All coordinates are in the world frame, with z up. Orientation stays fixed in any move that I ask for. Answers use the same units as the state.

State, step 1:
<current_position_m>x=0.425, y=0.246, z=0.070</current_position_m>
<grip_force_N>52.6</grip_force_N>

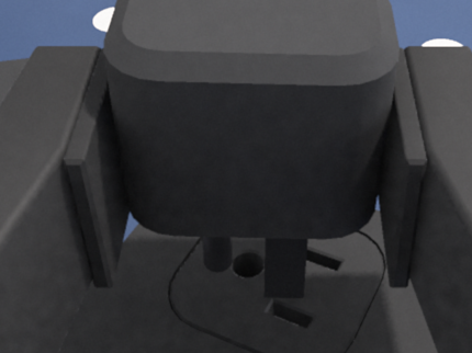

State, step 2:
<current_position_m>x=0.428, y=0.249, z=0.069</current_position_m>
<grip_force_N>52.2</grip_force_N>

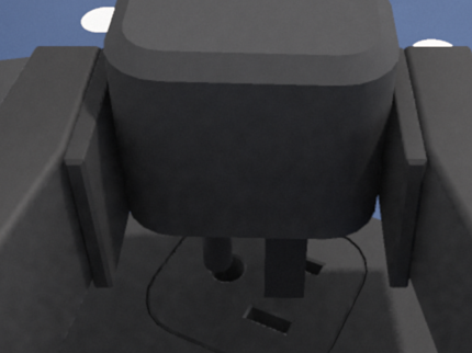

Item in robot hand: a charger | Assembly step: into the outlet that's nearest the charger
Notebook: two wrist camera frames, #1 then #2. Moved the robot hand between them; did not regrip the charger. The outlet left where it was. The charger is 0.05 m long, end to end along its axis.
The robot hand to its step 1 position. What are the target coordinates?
x=0.425, y=0.246, z=0.070
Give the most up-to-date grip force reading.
52.2 N
